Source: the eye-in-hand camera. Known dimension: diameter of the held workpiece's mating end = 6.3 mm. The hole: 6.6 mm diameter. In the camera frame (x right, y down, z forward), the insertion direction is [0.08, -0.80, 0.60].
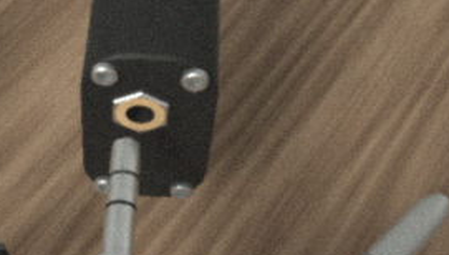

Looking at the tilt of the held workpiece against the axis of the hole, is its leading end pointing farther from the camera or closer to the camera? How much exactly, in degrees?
0.0°
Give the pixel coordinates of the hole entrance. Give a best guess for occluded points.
(140, 114)
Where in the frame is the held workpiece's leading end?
(127, 144)
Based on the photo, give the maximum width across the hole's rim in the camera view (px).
30 px
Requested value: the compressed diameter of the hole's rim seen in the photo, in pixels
19 px
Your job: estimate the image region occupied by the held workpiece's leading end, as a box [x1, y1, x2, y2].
[116, 137, 137, 150]
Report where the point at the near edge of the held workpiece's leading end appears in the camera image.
(127, 137)
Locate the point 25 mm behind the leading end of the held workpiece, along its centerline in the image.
(117, 244)
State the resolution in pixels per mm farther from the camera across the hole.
2.9
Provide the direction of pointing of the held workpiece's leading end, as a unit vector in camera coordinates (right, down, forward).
[0.08, -0.80, 0.60]
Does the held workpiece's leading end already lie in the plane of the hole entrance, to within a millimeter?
no
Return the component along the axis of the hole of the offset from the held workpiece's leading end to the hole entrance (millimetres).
8 mm
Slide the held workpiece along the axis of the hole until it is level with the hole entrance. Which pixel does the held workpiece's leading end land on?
(129, 113)
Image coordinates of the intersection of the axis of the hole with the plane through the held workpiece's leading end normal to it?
(137, 144)
